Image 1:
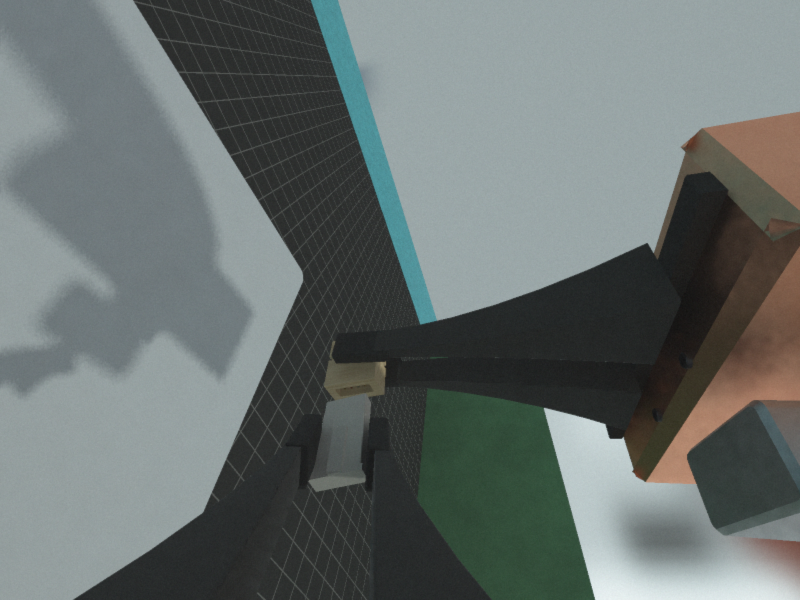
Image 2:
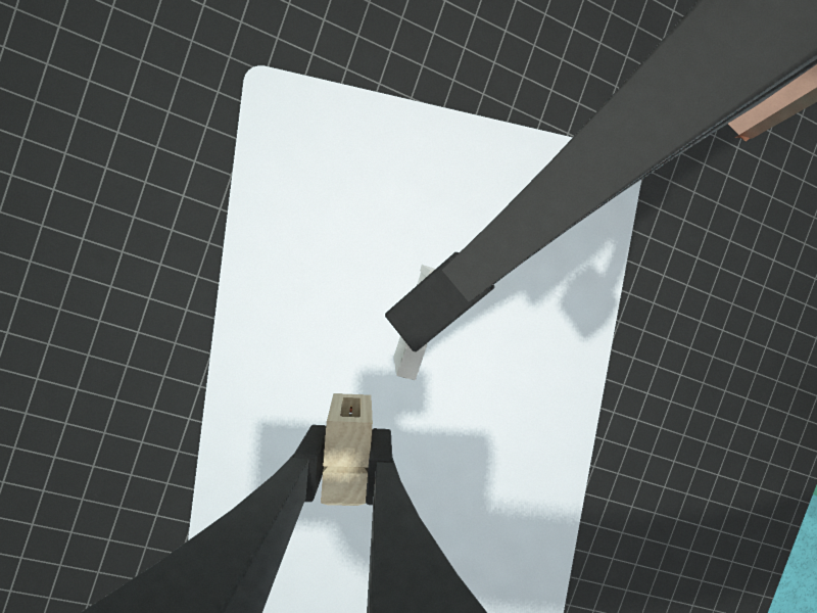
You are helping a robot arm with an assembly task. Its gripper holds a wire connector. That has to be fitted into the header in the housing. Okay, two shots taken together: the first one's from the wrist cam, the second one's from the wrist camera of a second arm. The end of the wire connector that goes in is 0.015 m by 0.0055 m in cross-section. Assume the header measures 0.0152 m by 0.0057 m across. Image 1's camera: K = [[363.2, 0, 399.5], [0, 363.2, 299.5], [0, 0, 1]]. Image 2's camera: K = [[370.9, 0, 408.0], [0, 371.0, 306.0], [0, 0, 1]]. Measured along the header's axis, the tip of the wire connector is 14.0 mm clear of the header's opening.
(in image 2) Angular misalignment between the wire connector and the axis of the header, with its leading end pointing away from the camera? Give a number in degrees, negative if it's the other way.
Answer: 5
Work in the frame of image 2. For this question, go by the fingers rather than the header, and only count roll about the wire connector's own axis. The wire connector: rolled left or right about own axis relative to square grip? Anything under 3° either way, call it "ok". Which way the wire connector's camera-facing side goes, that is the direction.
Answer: Right
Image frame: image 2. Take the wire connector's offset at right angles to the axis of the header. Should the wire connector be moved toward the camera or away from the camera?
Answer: away from the camera
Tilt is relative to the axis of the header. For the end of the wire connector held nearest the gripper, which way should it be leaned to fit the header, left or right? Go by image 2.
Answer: left
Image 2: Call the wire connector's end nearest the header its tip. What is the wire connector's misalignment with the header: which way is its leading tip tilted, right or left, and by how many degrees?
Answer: Left, 12 degrees
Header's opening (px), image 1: (354, 390)
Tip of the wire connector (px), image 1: (349, 402)
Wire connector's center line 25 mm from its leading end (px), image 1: (340, 466)
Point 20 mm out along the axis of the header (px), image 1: (348, 437)
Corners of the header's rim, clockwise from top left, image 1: (334, 389), (369, 384), (374, 391), (340, 396)
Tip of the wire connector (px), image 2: (403, 368)
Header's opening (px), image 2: (351, 406)
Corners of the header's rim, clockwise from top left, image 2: (343, 397), (361, 398), (360, 417), (339, 416)
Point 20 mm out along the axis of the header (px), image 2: (356, 341)
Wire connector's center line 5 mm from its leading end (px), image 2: (408, 352)
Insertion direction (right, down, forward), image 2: [-0.09, 0.99, 0.10]
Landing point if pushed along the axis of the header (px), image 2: (399, 415)
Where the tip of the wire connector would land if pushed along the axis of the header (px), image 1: (353, 369)
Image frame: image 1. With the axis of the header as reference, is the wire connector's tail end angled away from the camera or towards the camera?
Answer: Towards
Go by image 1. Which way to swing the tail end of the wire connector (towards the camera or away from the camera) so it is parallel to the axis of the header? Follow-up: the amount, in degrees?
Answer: Away, 13°
